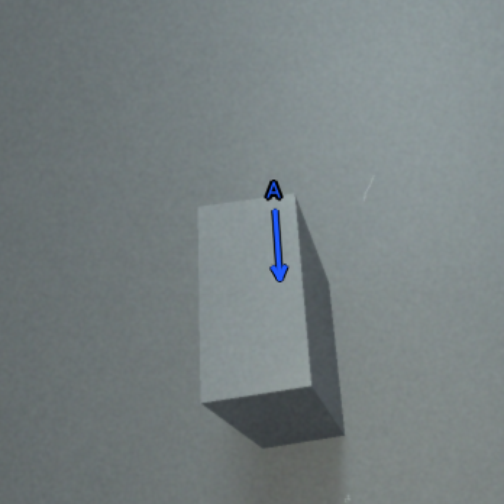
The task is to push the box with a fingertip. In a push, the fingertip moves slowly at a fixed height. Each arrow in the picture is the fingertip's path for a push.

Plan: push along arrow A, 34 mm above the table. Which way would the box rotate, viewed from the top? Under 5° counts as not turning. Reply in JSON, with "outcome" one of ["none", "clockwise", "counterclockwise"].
{"outcome": "none"}

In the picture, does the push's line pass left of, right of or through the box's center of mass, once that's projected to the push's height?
Through it

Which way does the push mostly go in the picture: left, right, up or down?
down

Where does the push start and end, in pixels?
From [275, 211] to [280, 278]
